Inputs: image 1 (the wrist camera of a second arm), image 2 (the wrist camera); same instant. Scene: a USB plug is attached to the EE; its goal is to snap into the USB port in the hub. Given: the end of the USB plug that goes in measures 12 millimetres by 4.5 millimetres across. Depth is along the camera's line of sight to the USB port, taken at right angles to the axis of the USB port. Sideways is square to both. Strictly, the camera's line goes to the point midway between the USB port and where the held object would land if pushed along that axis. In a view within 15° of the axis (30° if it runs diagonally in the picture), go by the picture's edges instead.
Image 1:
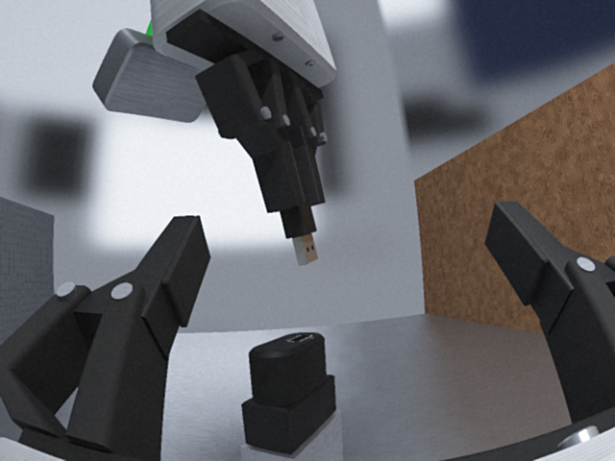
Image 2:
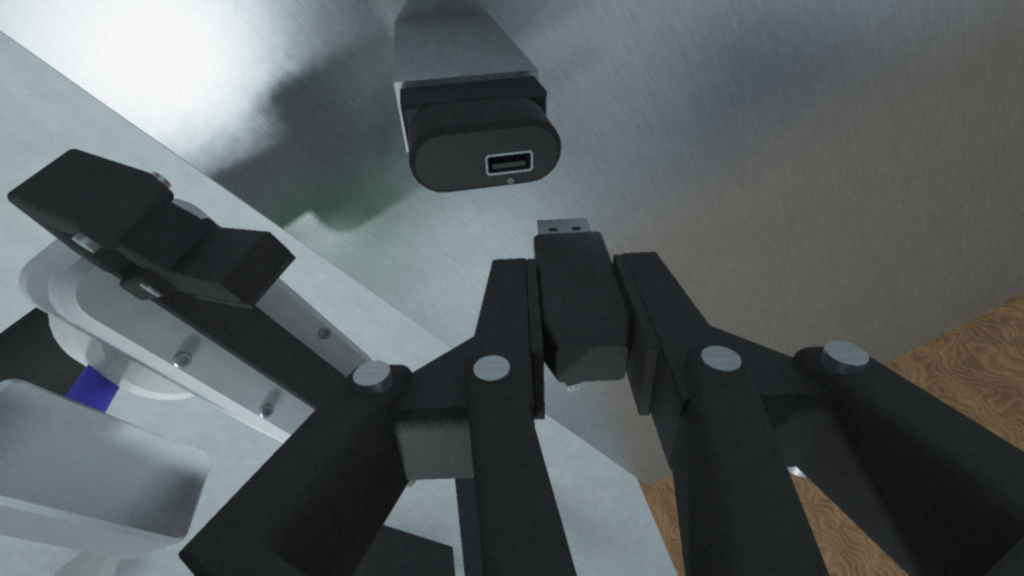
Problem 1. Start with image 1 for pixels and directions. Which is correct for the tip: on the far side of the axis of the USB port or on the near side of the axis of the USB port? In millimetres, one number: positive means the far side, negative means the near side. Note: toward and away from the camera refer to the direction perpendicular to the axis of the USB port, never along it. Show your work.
Image 1: tip at (308, 262), USB port at (300, 338)
Image 2: tip at (562, 227), USB port at (509, 163)
Let g be the gap along the axis, d the offset away from image 1's camera, and s the offset to the right in image 1
s ≈ 5.6 mm
In image 1 it looks 32.1 mm out along the axis: 0.98 g + 0.19 d = 32.1
In image 2 it looks 5.2 mm across the axis (right is positive): 0.99 d + 0.1 s = 5.2
Solving: g = 31.8 mm, d = 4.7 mm
Final answer: 4.7

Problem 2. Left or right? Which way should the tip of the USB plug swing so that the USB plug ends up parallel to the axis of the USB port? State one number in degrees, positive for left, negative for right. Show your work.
Tip at (308, 262)
20 mm back along its center line: (297, 217)
If it were straight, that would be at (306, 216)
The difference has a component of 8.6 px left
At about 2.31 px/mm, that's 8.6 / 2.31 = 3.7 mm
Its back end leans asin(3.7 / 20) = 11° that way, so its tip points right
Final answer: 11

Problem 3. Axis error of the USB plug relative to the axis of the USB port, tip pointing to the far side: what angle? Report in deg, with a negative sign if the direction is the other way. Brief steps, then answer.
If it were straight, the USB plug would be seen about 91° from end-on
It's seen about 85° from end-on
Its back end leans 91 - 85 = 6° to the near side, so its tip points to the far side
Final answer: 6

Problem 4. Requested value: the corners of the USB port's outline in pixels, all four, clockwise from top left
(287, 340), (301, 335), (311, 335), (298, 341)

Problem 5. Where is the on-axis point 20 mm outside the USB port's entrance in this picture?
(297, 291)

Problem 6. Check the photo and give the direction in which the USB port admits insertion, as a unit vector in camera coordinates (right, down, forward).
[0.06, 0.99, -0.12]

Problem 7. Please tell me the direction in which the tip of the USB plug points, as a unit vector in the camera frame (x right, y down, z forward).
[0.24, 0.97, 0.00]

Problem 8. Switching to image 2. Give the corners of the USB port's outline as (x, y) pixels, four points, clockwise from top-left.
(487, 157), (530, 152), (531, 168), (488, 173)

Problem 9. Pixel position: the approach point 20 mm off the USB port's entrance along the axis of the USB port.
(524, 196)

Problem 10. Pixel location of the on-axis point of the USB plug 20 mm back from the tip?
(571, 270)

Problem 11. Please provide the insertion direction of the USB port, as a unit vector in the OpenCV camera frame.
[-0.19, -0.62, 0.76]

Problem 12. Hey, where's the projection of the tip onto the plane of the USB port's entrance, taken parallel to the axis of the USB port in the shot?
(532, 170)

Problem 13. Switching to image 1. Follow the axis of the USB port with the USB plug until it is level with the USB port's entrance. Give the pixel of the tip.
(313, 335)
